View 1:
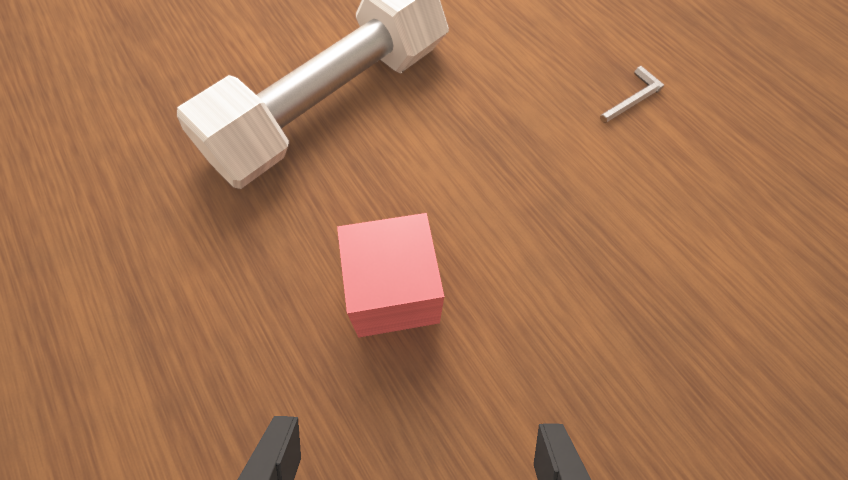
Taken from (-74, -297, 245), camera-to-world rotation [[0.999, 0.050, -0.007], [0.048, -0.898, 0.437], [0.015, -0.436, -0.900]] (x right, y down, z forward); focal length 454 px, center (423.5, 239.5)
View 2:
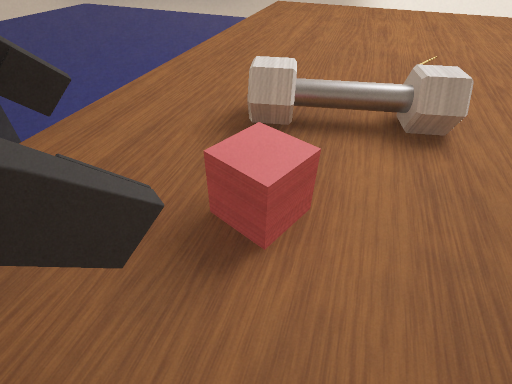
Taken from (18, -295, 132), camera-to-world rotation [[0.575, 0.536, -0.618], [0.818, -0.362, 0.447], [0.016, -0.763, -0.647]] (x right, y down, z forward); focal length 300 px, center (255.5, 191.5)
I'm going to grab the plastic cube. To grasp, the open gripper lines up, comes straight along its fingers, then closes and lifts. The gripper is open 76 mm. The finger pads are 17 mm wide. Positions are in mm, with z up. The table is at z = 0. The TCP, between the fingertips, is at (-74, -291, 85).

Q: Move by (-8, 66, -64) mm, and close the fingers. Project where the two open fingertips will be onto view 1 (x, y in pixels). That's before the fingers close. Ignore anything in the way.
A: (334, 302) and (482, 306)

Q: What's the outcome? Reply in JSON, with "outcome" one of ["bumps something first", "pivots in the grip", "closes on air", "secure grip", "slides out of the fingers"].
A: {"outcome": "secure grip"}

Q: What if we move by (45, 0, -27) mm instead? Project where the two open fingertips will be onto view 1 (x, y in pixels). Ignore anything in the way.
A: (435, 447) and (637, 452)

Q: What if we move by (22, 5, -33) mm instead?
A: (376, 430) and (570, 435)
